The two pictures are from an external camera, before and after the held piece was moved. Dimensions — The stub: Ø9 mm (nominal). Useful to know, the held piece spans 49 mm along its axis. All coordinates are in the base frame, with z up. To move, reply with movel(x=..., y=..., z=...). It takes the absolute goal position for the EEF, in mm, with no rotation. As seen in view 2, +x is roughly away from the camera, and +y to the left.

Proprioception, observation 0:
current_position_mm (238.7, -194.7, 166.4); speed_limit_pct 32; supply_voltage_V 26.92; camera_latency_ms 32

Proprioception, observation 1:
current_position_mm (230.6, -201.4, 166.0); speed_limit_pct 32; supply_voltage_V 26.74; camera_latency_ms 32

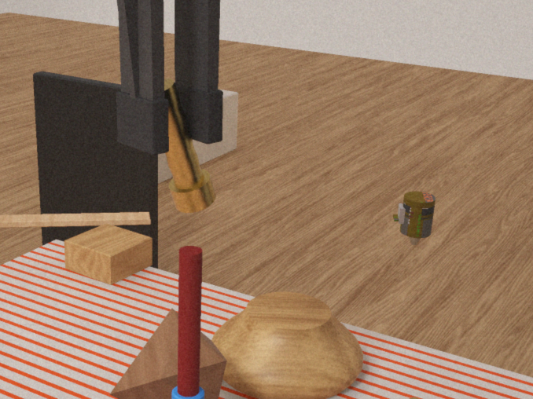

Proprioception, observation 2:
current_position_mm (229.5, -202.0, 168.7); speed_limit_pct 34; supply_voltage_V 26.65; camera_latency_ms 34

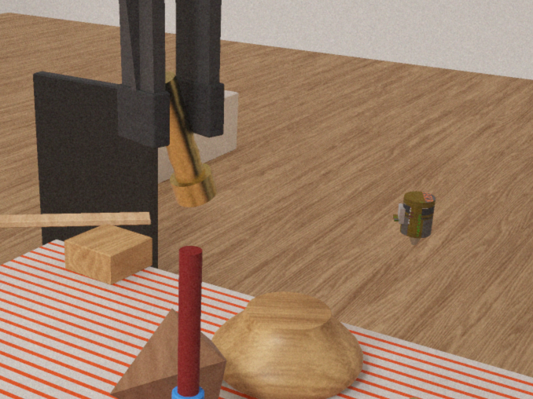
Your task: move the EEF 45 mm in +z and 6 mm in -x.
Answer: movel(x=223.5, y=-202.0, z=213.7)
